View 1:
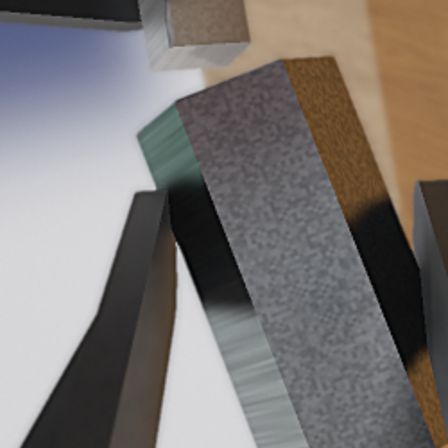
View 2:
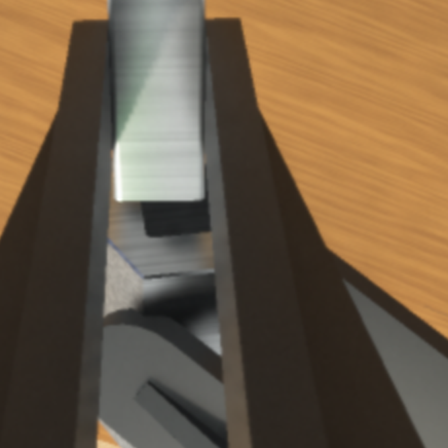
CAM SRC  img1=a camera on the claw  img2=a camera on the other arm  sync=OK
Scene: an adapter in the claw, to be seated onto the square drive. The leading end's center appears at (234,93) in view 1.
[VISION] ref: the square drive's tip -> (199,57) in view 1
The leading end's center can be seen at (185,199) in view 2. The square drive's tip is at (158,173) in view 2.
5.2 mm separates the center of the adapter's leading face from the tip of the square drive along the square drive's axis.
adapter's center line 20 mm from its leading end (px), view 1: (301,263)
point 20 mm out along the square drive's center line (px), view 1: (229,233)
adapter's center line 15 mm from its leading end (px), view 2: (185,282)
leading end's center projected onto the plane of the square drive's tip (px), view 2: (185,161)
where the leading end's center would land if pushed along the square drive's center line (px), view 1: (226,48)
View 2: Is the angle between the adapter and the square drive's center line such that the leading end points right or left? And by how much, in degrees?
0°
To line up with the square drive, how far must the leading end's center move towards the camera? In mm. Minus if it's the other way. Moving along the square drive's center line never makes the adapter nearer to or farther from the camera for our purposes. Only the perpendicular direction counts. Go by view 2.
+2
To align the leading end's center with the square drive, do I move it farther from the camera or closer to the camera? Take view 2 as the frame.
closer
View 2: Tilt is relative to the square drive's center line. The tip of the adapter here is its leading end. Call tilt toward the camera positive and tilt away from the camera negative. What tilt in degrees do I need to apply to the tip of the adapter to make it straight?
-12°
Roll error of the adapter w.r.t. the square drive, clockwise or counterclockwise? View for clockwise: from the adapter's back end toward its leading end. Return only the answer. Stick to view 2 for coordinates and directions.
clockwise
